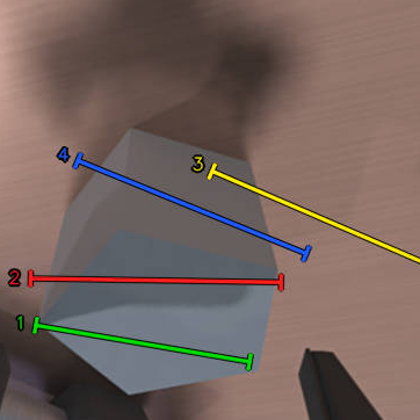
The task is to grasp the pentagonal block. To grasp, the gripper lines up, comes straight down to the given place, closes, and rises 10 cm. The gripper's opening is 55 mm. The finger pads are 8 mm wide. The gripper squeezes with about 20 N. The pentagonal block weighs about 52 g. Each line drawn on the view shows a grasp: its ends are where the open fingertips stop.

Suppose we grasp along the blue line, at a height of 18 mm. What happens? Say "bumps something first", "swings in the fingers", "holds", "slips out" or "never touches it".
holds
